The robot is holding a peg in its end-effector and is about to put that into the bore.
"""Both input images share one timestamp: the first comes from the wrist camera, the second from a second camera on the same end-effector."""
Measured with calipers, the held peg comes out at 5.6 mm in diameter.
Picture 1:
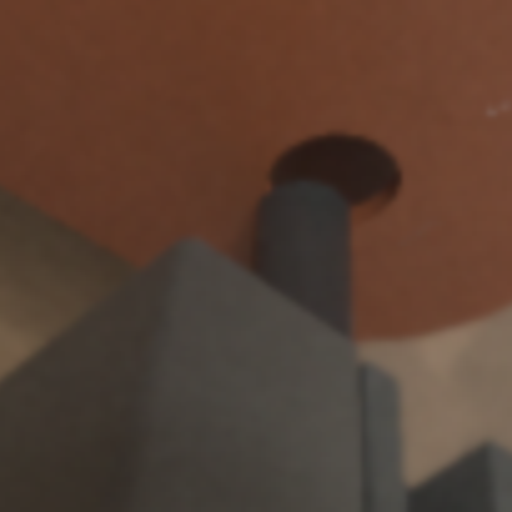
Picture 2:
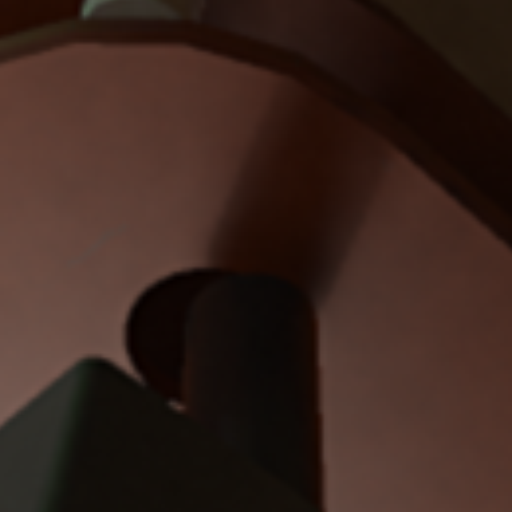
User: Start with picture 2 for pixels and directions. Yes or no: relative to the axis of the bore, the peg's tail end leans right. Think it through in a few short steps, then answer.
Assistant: Tip at [252, 313]
10 mm back along its center line: [251, 491]
If it were straight, that would be at [234, 474]
The difference has a component of 19.3 px right
At about 26.31 px/mm, that's 19.3 / 26.31 = 0.7 mm
Its tail end leans asin(0.7 / 10) = 4° that way, so its tip points left
=> Yes

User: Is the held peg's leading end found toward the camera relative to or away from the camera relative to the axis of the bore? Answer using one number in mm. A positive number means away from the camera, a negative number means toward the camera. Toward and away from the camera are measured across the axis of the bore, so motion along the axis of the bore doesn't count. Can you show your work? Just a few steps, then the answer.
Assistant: Picture 2: tip at [252, 313], bore at [211, 341]
Picture 1: tip at [302, 211], bore at [333, 183]
Let g be the gap along the axis, d the offset away from picture 2's camera, and s the offset to the right in picture 2
s ≈ 1.6 mm
In picture 2 it looks -1.4 mm out along the axis: 0.61 g + 0.79 d - 0.01 s = -1.4
In picture 1 it looks 1.4 mm out along the axis: 0.71 g - 0.7 d - 0.14 s = 1.4
Solving: g = 0.3 mm, d = -2.0 mm
=> -2.0

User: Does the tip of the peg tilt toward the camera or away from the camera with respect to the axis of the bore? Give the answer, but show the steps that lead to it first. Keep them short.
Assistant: Tip at [252, 313]
10 mm back along its center line: [251, 491]
If it were straight, that would be at [234, 474]
The difference has a component of 14.8 px away from the camera
At about 20.74 px/mm, that's 14.8 / 20.74 = 0.7 mm
Its tail end leans asin(0.7 / 10) = 4° that way, so its tip points toward the camera
=> Toward

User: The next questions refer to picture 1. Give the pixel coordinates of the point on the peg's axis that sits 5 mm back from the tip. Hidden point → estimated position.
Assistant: [301, 271]

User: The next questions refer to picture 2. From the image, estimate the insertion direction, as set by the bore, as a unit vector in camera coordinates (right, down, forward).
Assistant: [0.09, -0.39, 0.92]

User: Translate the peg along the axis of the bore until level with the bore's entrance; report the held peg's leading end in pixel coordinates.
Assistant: [252, 308]

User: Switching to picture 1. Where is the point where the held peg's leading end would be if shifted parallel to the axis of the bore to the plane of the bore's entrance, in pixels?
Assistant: [301, 206]
